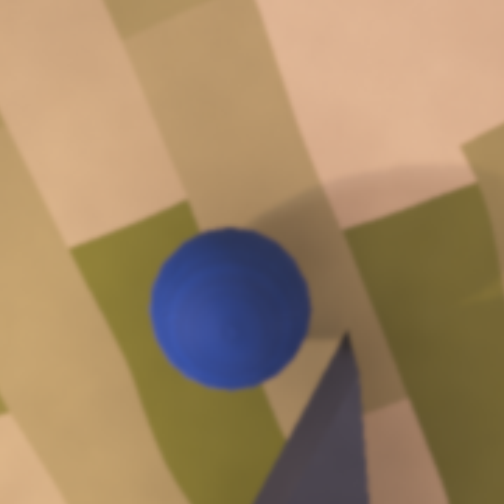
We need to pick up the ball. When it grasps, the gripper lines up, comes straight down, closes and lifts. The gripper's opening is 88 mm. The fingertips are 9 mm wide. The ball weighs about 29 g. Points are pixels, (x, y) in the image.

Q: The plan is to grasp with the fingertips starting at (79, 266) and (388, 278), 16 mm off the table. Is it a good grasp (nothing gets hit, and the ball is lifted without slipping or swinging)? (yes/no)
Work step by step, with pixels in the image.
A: Way in: clear.
The fingers overlap it by 28 mm from their tips.
Width at the pads: 43 mm
Once gripped, the pads press on it about 10° from head-on.
Weight: about 29 g
Center of mass: (230, 309), 9 mm horizontally from the middle of where it's gripped
The pads can hold that.
Answer: yes
